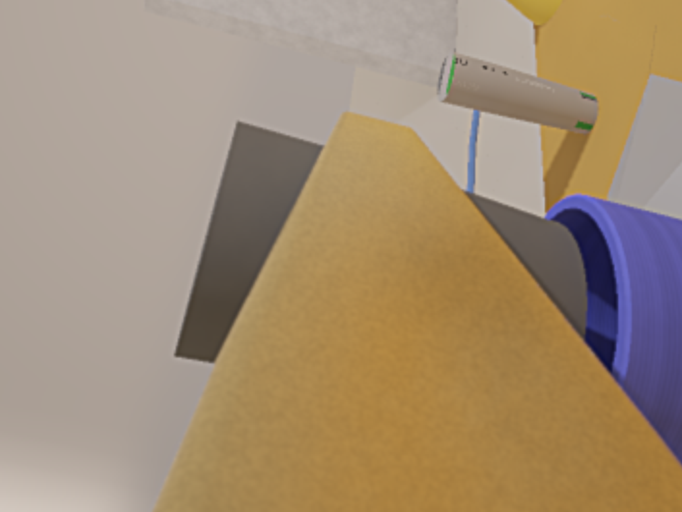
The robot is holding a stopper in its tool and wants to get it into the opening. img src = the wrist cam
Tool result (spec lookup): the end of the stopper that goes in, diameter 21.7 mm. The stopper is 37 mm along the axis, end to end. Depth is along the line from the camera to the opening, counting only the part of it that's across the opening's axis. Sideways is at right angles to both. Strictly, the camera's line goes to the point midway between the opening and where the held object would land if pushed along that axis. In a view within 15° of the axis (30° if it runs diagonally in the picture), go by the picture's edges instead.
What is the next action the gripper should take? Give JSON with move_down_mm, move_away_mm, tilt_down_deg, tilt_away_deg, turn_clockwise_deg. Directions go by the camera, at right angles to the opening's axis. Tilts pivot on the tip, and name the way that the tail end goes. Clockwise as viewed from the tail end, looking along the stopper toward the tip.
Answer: {"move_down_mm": 0.1, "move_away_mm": 0.0, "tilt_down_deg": 0, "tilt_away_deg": 0, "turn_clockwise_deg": 0}
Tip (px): [544, 311]
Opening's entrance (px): [562, 315]
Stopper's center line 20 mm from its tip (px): [365, 268]
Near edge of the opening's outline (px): [618, 329]
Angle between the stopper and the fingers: 90.0 deg
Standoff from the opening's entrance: 2.1 mm
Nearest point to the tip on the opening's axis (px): [544, 311]
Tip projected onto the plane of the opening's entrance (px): [562, 315]
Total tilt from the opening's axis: 0.0 deg
